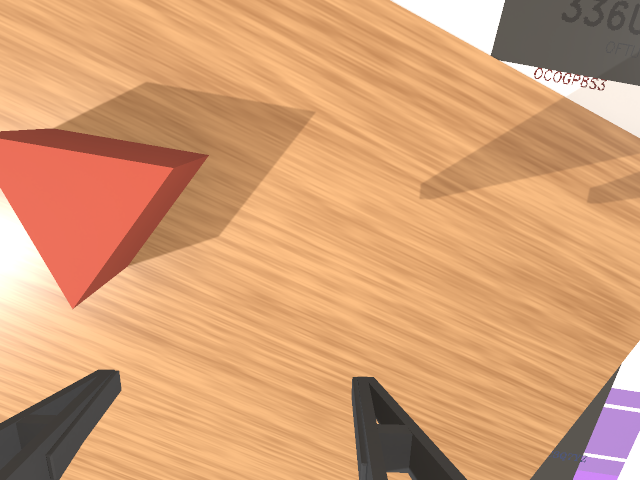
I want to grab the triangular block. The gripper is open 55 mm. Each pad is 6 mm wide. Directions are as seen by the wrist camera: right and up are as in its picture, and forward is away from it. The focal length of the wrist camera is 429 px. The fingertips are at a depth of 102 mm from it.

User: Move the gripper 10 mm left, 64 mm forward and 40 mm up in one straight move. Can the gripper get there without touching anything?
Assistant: No.

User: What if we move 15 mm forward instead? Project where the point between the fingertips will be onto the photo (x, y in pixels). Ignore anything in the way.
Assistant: (248, 364)

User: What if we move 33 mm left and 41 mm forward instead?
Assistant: (162, 341)

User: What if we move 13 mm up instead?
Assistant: (236, 329)
